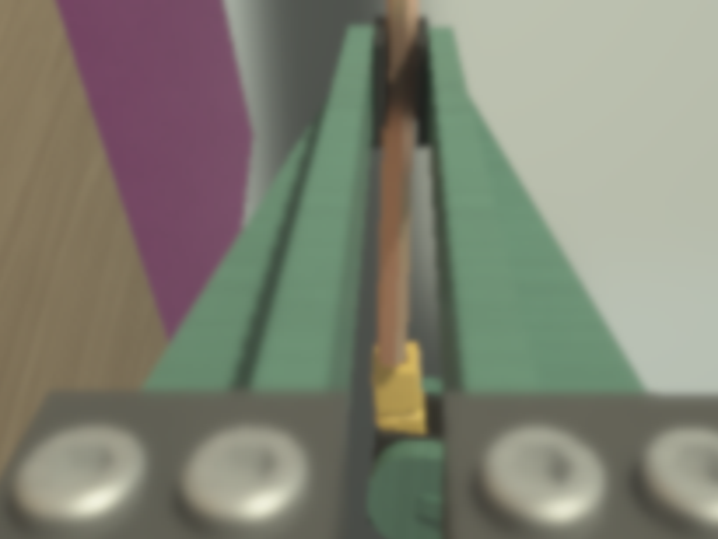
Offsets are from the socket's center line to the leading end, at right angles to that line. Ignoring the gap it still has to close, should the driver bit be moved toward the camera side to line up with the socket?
No
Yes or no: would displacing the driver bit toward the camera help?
No
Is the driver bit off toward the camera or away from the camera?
toward the camera
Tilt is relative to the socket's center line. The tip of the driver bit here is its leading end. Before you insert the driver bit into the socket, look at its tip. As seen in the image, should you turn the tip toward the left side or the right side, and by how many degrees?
The right side, 6 degrees
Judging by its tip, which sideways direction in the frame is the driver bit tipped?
Left
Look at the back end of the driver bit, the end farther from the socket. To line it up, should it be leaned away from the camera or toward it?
Away
